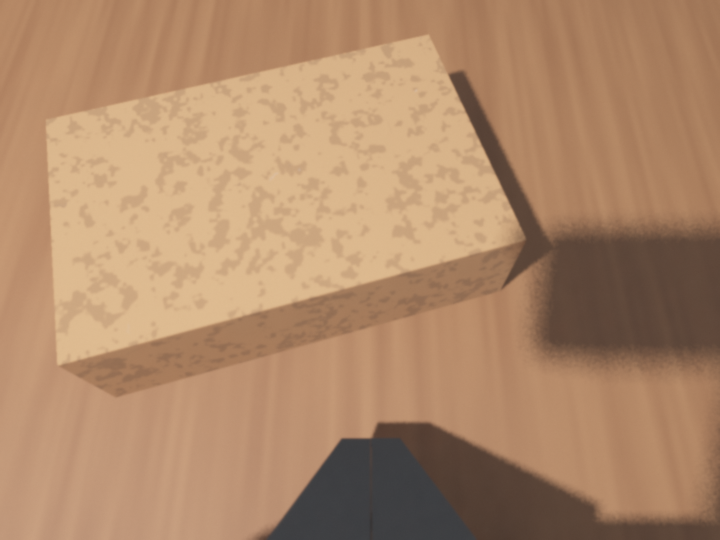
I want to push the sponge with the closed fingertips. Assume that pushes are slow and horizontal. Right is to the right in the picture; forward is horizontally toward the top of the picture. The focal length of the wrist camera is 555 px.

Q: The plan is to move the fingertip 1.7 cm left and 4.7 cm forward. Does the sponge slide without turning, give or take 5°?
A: Yes.

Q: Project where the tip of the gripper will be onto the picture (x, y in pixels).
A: (302, 271)

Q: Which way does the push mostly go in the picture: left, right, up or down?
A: up

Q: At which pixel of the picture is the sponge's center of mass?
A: (279, 208)
